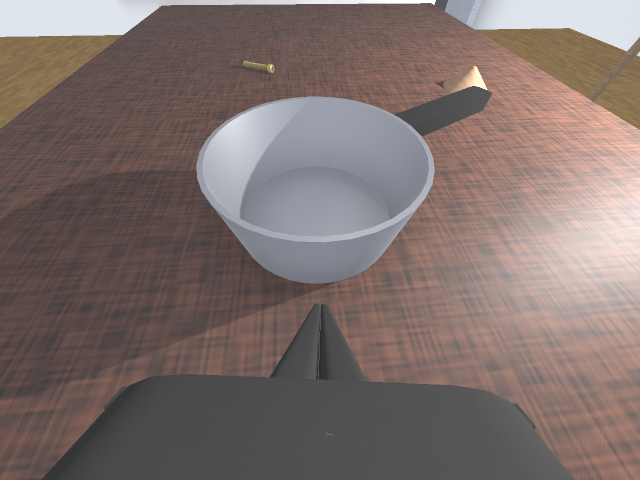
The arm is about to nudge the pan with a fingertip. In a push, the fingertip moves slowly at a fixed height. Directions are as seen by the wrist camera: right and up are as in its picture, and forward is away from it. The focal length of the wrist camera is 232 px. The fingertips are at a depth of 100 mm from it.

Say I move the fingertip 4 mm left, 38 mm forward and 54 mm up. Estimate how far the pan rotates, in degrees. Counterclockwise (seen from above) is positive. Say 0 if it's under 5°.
0

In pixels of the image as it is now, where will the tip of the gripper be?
(314, 206)

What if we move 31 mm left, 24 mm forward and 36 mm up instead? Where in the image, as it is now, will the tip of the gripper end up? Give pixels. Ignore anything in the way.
(263, 237)

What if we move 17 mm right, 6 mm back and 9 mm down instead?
(361, 346)

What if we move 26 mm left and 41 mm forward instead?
(276, 296)

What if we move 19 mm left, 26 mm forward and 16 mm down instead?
(285, 331)

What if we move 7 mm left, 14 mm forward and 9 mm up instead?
(307, 290)

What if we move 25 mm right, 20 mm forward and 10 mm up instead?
(368, 286)

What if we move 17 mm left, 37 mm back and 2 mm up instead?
(257, 356)

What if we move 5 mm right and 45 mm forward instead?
(328, 294)
